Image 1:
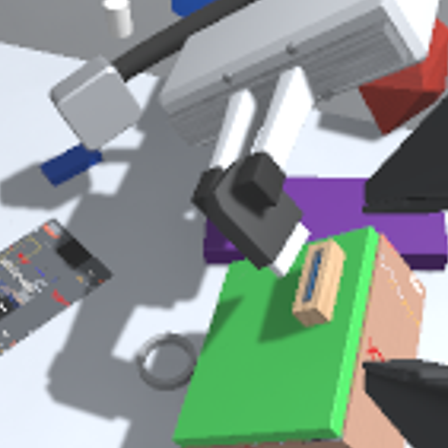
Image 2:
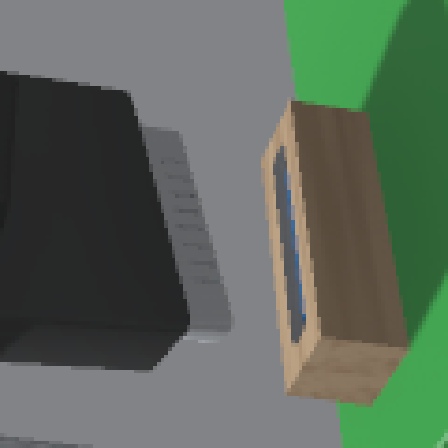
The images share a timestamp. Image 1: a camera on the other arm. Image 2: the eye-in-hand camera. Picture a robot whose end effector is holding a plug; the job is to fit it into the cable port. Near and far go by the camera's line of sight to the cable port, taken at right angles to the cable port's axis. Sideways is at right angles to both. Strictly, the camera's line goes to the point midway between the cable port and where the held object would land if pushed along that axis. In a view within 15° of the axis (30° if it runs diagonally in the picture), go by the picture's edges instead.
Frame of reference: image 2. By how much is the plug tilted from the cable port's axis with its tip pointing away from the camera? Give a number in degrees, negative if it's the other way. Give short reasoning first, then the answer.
If it were straight, the plug would be seen about 76° from end-on
It's seen about 58° from end-on
Its rear end leans 76 - 58 = 18° towards the camera, so its tip points away from the camera
Answer: 18
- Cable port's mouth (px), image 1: (312, 275)
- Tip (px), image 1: (294, 254)
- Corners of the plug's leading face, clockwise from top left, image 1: (303, 235), (310, 231), (285, 275), (278, 278)
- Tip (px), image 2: (197, 231)
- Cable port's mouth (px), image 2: (288, 239)
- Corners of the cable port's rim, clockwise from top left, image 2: (284, 138), (306, 327), (293, 351), (272, 163)
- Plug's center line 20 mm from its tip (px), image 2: (39, 213)
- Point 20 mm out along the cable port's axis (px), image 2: (119, 214)
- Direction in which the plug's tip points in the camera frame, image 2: [0.88, 0.16, 0.44]
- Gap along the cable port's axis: 11.3 mm
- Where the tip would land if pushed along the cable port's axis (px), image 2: (293, 246)
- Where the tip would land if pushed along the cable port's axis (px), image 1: (310, 272)

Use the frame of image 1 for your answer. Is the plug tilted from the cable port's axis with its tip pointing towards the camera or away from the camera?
Towards

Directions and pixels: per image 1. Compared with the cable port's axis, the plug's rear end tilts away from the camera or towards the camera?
Away
